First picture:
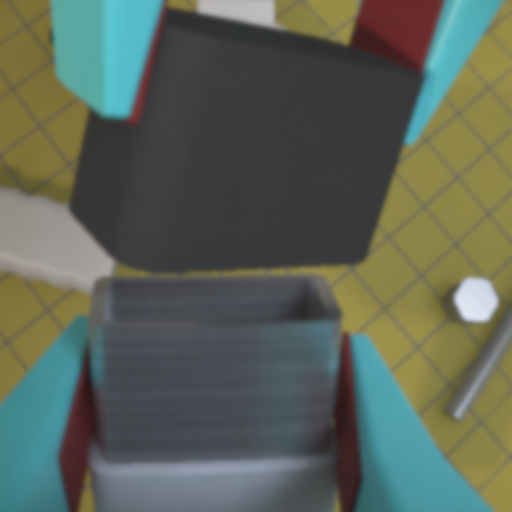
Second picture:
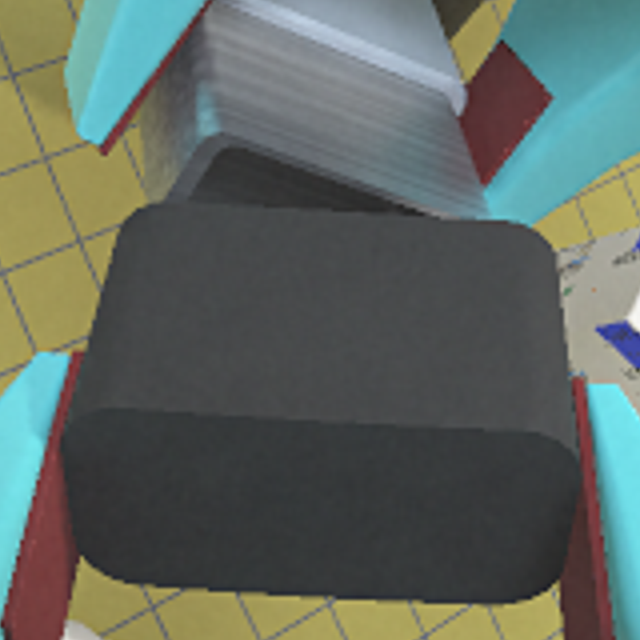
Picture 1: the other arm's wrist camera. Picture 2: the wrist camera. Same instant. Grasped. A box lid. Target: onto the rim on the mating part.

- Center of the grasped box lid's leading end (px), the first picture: (224, 234)
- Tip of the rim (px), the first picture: (214, 298)
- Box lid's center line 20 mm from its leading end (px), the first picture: (272, 59)
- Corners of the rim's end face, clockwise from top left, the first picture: (94, 275), (324, 272), (346, 321), (86, 326)
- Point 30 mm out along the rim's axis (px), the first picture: (221, 35)
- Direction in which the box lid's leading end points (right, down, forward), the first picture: [-0.28, 0.93, 0.26]
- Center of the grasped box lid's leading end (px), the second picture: (334, 300)
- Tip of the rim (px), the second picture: (328, 236)
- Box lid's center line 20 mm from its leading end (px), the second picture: (320, 488)
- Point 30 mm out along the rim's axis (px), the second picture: (397, 531)
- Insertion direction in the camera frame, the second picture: [-0.23, -0.60, 0.76]
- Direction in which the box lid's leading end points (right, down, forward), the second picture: [-0.03, -0.53, 0.85]
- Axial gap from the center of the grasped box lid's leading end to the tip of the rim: 8.0 mm
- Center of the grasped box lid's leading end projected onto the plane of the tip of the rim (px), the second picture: (319, 231)
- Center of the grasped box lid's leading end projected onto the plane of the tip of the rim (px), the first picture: (222, 299)
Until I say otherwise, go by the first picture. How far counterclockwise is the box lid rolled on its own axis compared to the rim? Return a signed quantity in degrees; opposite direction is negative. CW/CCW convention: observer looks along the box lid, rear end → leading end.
28
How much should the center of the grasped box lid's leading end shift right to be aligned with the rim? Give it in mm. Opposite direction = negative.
-1.0
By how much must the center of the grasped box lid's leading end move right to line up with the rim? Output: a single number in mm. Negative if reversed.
-1.0
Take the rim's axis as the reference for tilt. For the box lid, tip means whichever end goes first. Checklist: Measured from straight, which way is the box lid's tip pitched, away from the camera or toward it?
The tip is pitched 2° toward the camera.
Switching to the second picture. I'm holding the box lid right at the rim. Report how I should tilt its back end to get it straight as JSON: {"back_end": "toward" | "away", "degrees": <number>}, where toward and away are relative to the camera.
{"back_end": "away", "degrees": 7}
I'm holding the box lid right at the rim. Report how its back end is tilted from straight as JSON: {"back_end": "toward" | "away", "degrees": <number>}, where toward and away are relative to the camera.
{"back_end": "toward", "degrees": 7}
